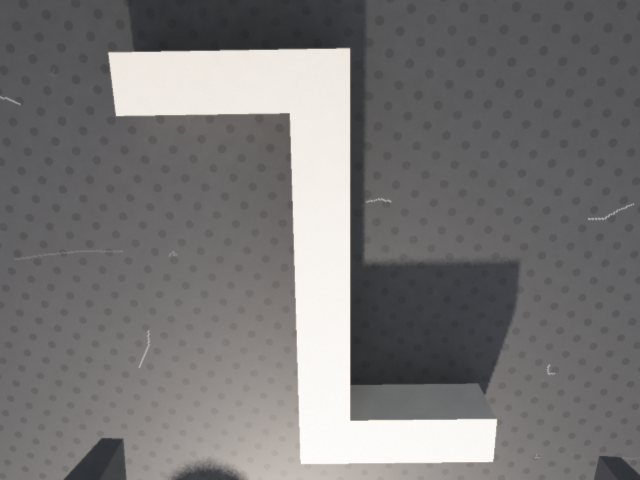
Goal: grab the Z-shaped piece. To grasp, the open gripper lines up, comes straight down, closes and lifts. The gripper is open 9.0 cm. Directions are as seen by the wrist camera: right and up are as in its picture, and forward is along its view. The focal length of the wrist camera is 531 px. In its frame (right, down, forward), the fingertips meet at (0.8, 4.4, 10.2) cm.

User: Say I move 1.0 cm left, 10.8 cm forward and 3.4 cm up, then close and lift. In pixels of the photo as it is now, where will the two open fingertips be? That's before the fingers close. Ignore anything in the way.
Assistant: (199, 261) and (427, 270)

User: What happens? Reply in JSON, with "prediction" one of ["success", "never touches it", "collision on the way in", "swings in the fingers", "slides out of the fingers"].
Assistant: {"prediction": "success"}
